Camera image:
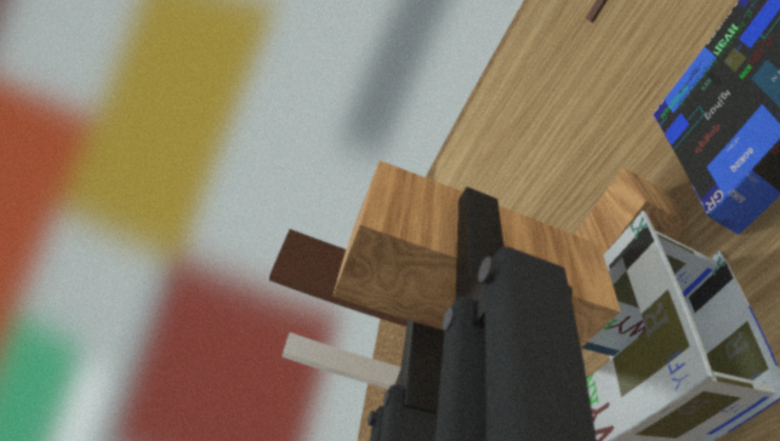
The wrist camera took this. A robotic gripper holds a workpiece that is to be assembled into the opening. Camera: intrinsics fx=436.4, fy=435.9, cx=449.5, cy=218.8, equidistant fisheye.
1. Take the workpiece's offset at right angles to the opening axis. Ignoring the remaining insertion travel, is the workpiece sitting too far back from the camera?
Yes.
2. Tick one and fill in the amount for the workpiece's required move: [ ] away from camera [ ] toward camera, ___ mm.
Toward camera, 4.3 mm
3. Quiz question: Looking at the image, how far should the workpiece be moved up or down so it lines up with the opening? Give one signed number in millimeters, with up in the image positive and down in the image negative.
-2.9 mm
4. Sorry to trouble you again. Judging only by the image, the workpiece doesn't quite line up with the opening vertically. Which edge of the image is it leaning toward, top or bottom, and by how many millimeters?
Top, 2.9 mm
